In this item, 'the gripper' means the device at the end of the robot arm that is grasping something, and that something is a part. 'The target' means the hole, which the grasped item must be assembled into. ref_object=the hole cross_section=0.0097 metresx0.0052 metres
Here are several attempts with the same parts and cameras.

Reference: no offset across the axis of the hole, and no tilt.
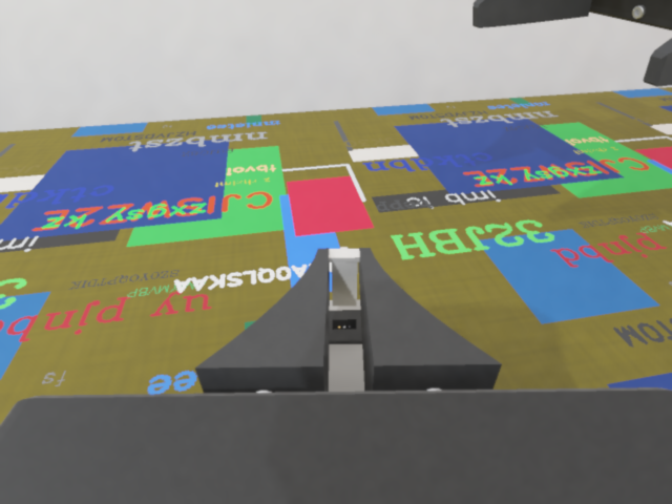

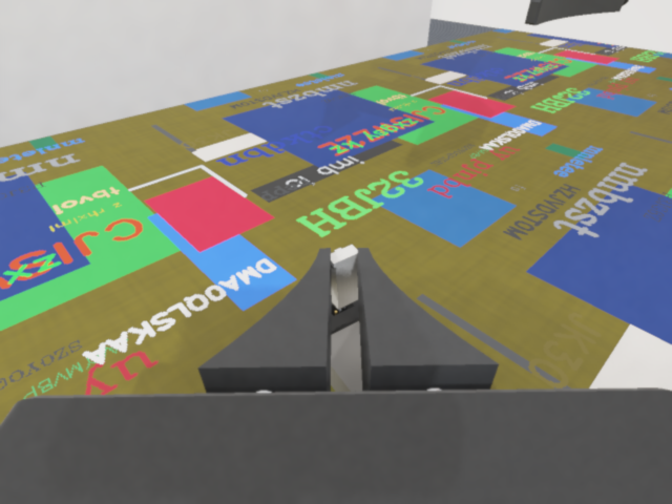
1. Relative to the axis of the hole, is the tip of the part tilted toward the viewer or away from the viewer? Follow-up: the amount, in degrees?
1° away
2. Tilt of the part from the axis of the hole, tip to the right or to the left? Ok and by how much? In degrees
2° right
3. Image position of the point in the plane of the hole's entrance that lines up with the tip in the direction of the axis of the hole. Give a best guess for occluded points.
[345, 306]
